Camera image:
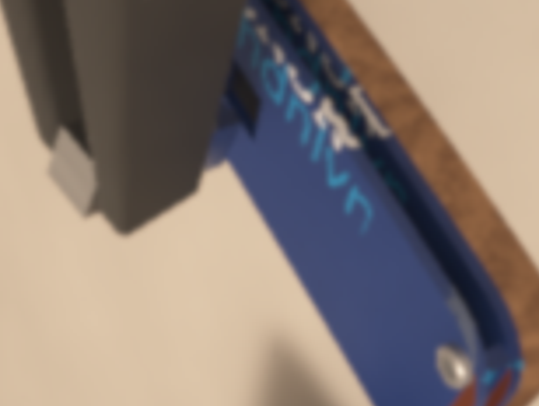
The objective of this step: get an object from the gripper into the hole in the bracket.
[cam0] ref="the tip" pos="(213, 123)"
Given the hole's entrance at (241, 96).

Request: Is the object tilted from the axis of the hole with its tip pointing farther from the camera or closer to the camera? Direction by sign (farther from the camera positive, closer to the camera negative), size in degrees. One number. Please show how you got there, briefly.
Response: If it were straight, the object would be seen about 71° from end-on
It's seen about 51° from end-on
Its rear end leans 71 - 51 = 20° closer to the camera, so its tip points farther from the camera
Final answer: +20
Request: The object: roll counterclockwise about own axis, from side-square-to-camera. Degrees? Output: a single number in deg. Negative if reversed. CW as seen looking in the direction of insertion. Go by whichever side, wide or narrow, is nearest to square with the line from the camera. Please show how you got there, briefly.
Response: Across its tip, its midline runs from (194, 102) to (232, 144)
Square to the camera, that would run from (202, 93) to (223, 152)
So it's rolled about 34° counterclockwise
Final answer: +34
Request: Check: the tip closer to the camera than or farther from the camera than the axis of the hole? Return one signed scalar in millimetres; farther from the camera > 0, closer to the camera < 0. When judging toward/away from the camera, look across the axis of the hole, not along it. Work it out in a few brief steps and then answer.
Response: Tip at (213, 123), hole at (241, 96)
Gap along the axis ≈ 6.4 mm
Pushed straight in, it lands at (250, 109)
Its miss has a component of 4.4 px closer to the camera
Scale that way ≈ 2.43 px/mm
Offset = 4.4 / 2.43 = 1.8 mm
Final answer: -1.8
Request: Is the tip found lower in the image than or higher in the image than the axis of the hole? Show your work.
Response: Tip at (213, 123), hole at (241, 96)
Gap along the axis ≈ 6.4 mm
Pushed straight in, it lands at (250, 109)
Its miss has a component of 15.5 px down in the image
Scale that way ≈ 6.68 px/mm
Offset = 15.5 / 6.68 = 2.3 mm
Final answer: lower
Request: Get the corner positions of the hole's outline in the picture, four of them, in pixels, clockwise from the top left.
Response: (228, 49), (262, 100), (253, 142), (221, 92)
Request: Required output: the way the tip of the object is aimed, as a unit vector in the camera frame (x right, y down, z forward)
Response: [0.78, -0.30, 0.55]
